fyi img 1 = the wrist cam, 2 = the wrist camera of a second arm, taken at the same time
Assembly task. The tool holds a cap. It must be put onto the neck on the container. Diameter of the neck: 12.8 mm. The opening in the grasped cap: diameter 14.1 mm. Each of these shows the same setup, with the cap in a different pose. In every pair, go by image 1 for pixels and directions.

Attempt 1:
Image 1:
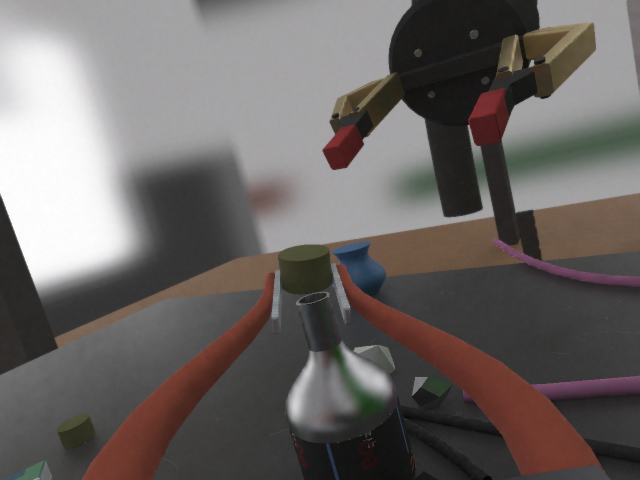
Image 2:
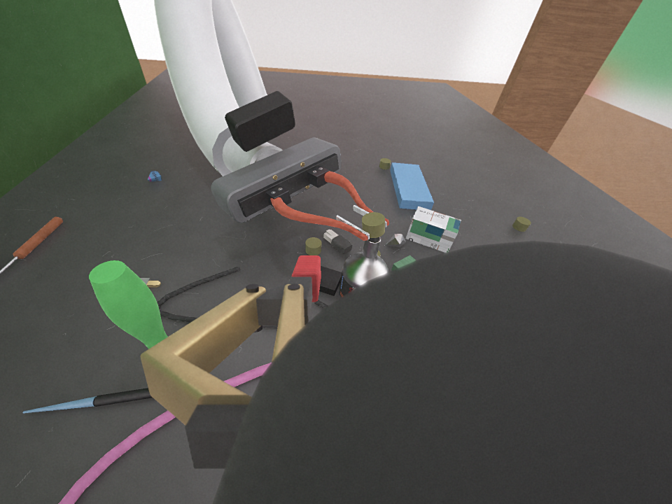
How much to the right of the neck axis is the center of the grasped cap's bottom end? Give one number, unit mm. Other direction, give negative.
-1
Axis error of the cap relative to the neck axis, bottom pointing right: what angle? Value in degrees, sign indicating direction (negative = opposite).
-7.8
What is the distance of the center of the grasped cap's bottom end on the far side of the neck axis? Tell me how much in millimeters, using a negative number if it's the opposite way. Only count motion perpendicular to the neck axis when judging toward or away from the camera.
-1
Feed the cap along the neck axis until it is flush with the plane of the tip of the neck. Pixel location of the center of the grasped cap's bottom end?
x=311, y=299

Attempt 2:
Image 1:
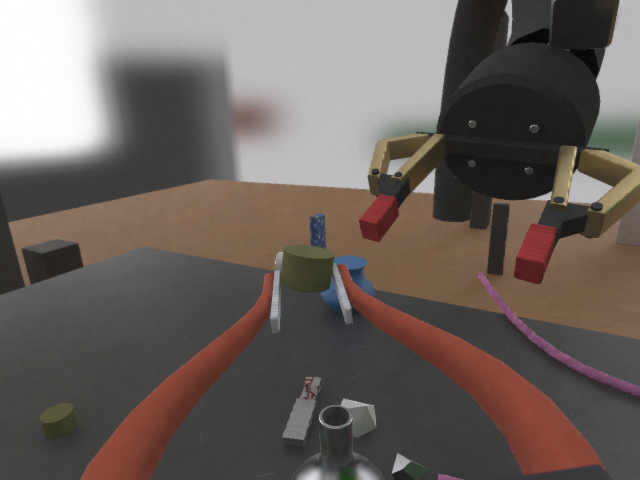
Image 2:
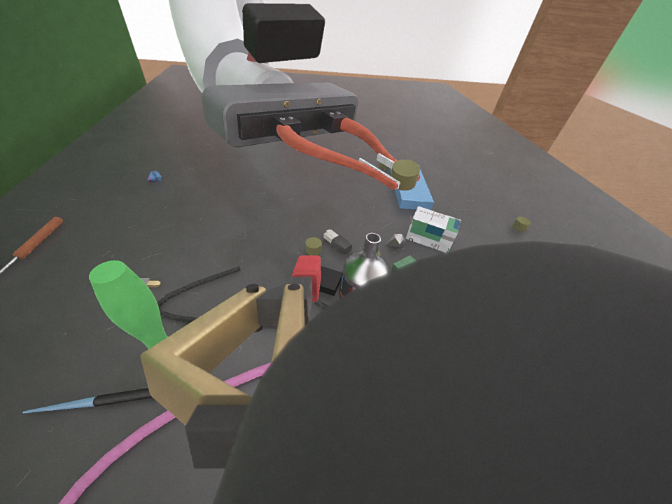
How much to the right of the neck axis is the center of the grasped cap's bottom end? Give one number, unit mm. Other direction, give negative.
-9
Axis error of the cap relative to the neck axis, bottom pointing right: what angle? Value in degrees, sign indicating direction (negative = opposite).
-9.7
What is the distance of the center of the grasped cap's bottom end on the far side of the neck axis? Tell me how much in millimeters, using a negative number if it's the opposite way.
7
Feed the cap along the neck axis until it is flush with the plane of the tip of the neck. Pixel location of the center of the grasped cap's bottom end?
x=310, y=405

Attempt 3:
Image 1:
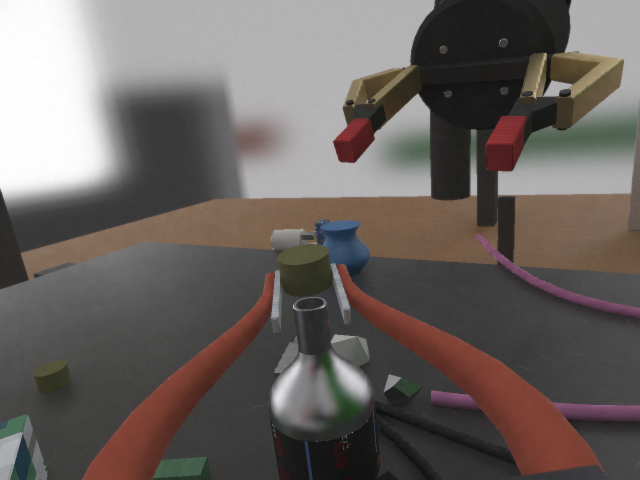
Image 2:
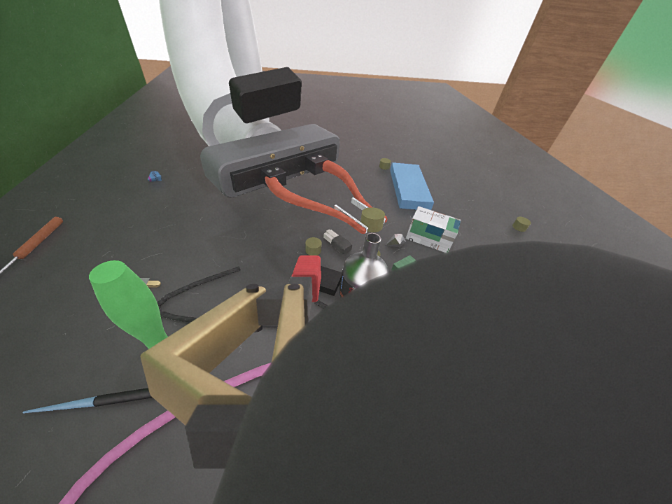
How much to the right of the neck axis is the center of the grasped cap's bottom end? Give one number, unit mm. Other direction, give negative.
0
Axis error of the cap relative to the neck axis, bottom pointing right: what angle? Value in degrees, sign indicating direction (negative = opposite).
2.4
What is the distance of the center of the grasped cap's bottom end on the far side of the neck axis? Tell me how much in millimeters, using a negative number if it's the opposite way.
-4
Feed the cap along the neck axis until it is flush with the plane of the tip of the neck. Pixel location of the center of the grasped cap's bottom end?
x=310, y=308
